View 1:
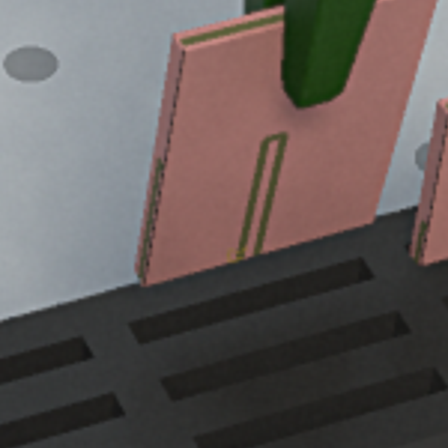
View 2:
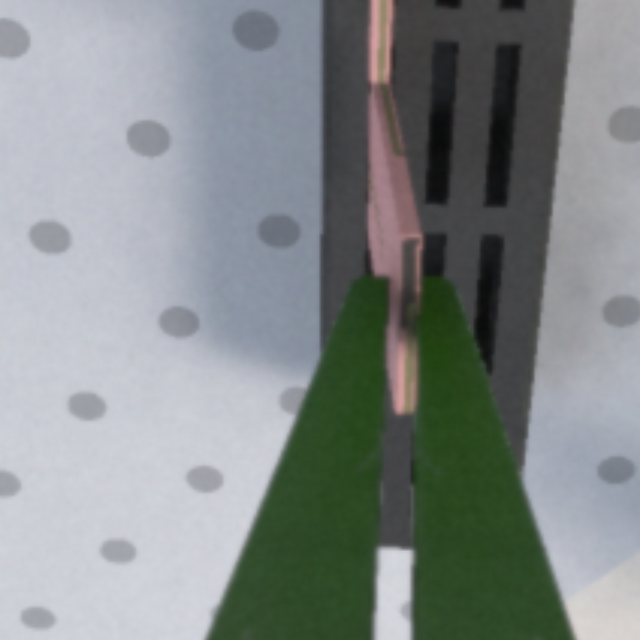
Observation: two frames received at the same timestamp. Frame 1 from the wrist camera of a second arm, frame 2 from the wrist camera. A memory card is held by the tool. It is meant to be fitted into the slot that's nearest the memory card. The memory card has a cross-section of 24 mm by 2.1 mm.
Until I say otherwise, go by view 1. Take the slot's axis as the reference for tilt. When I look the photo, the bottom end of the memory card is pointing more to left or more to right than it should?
left

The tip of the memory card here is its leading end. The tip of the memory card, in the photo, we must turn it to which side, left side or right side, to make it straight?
right

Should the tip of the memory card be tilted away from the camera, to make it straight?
No

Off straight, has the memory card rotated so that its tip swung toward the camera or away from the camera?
Away from the camera

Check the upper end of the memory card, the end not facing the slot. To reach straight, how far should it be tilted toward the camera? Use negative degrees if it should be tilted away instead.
-6°
